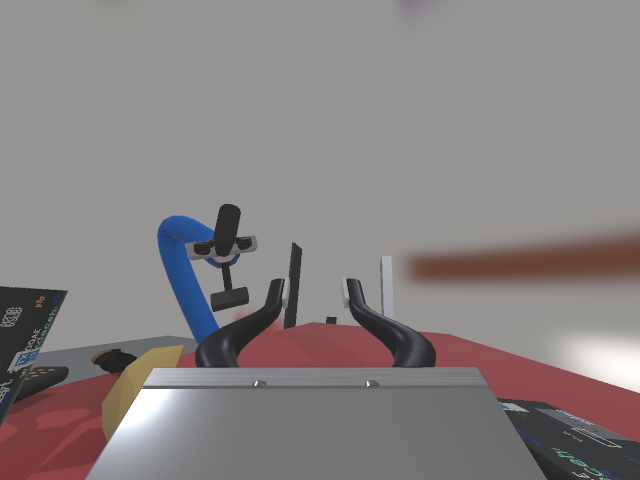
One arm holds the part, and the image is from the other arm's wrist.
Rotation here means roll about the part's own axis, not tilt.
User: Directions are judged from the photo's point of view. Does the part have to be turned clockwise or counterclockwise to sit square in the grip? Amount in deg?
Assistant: 18 degrees counterclockwise
